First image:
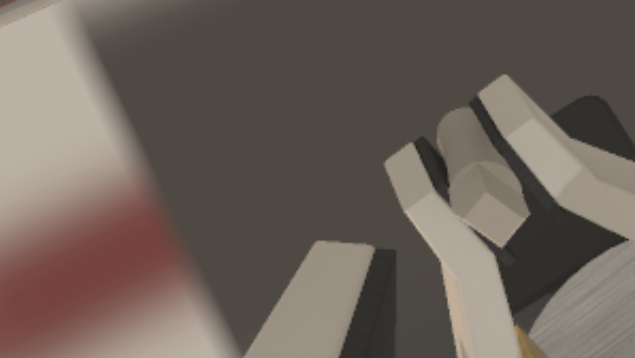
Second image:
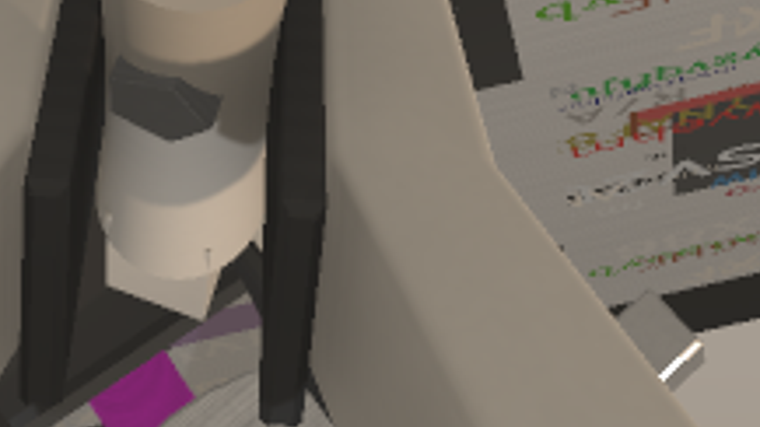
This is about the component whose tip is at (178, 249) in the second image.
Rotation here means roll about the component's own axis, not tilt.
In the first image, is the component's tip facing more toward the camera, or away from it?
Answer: toward

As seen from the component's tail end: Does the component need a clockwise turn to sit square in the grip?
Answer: no
